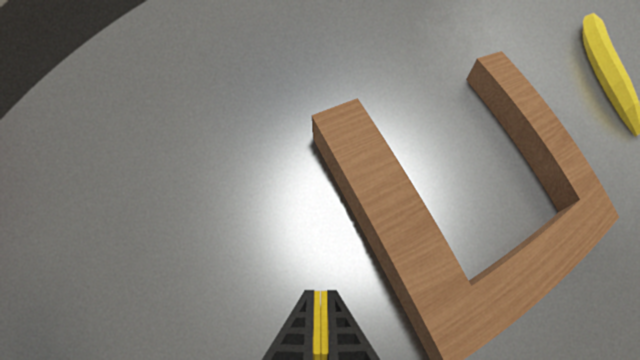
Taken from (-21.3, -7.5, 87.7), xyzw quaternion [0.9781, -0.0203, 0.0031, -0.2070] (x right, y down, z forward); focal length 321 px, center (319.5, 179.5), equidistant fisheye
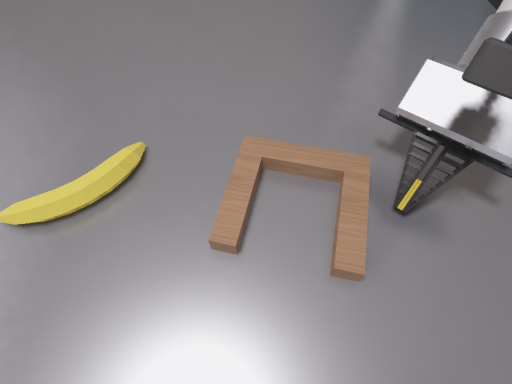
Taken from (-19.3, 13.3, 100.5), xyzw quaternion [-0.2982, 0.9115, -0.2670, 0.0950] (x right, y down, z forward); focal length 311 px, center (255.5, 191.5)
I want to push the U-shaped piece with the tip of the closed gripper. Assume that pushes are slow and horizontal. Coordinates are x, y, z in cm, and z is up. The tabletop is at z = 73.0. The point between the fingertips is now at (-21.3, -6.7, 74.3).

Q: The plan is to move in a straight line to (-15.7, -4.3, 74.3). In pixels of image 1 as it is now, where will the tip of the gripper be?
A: (442, 231)

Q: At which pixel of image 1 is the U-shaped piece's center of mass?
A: (499, 199)

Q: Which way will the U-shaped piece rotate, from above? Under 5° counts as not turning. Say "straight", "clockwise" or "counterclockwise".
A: straight

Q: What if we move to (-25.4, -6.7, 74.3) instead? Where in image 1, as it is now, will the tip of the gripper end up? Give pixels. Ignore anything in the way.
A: (222, 296)

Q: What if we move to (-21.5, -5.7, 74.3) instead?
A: (315, 271)

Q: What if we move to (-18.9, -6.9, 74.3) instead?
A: (378, 296)

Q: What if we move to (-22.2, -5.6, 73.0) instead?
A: (298, 274)

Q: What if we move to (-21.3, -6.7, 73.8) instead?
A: (320, 296)
